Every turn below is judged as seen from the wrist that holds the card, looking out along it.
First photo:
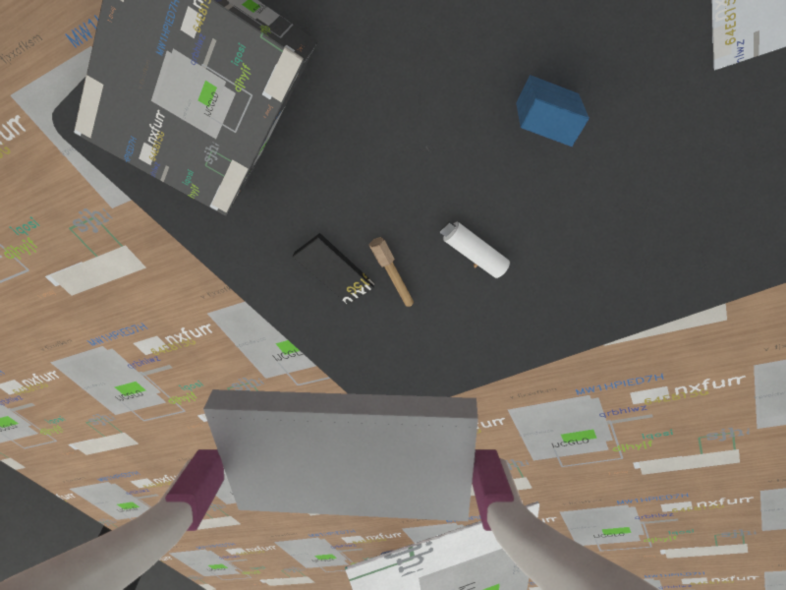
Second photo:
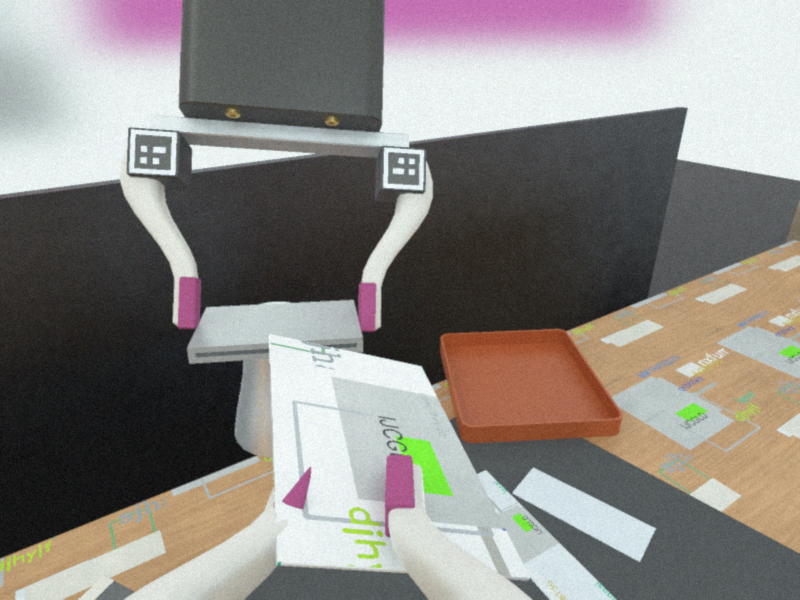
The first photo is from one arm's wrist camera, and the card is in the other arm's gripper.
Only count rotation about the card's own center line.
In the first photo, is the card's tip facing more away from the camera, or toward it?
toward
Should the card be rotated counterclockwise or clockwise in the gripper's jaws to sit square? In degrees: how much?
21° counterclockwise
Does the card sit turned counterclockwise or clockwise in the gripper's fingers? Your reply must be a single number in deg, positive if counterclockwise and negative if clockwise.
-21
